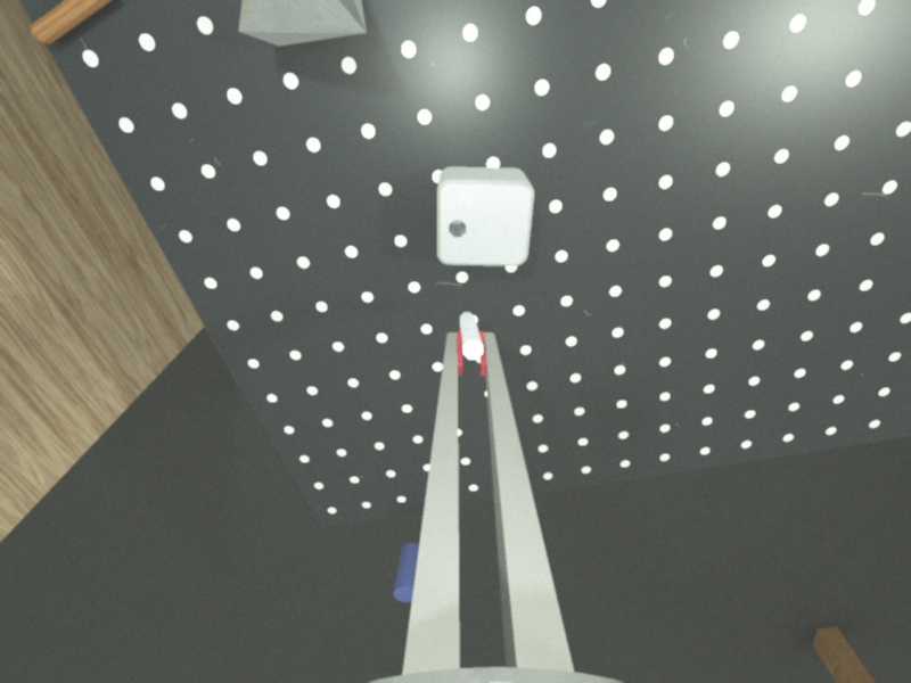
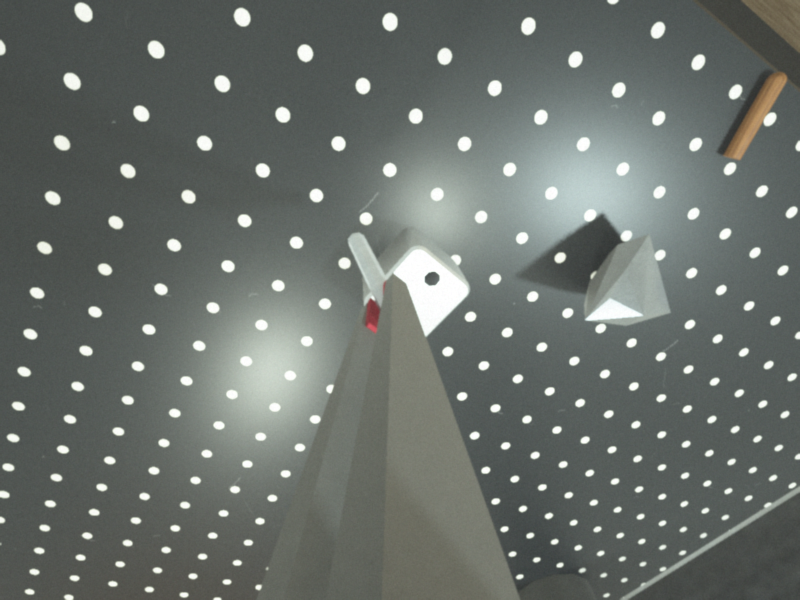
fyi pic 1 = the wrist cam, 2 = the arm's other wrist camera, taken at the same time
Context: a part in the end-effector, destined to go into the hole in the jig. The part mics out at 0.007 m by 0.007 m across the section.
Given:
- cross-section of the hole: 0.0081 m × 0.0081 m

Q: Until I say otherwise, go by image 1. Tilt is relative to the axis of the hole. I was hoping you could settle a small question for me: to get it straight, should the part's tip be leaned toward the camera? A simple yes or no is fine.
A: Yes
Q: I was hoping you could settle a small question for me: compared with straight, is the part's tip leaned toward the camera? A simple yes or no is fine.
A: No
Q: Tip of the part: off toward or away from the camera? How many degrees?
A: Away, 18°
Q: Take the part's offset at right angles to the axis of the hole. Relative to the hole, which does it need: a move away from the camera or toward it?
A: toward
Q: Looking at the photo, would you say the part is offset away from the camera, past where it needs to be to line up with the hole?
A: Yes
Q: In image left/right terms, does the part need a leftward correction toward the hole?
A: Yes
